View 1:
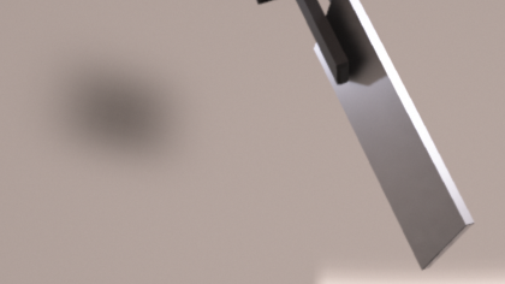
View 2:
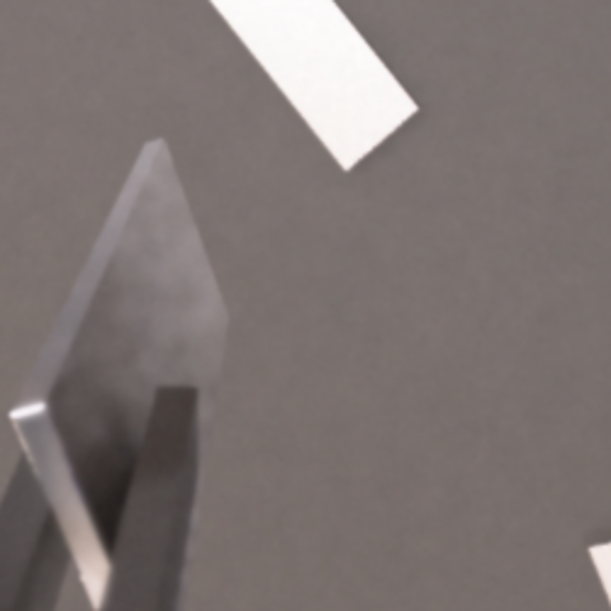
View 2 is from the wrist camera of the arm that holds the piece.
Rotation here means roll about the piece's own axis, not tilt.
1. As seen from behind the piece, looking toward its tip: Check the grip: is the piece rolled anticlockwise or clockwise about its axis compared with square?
Anticlockwise
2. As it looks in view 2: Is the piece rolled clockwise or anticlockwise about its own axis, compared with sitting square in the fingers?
Anticlockwise
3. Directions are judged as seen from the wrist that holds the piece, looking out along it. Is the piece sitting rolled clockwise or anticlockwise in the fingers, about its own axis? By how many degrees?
19.5° anticlockwise
